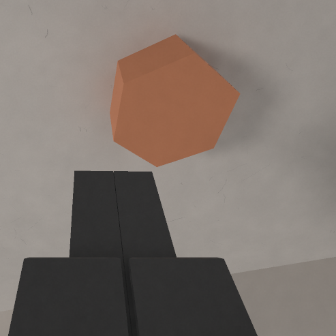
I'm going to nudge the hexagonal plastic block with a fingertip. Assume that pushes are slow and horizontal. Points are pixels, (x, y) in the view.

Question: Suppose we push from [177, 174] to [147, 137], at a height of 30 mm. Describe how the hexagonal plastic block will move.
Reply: It slides, and turns clockwise by about 30° (seen from above).
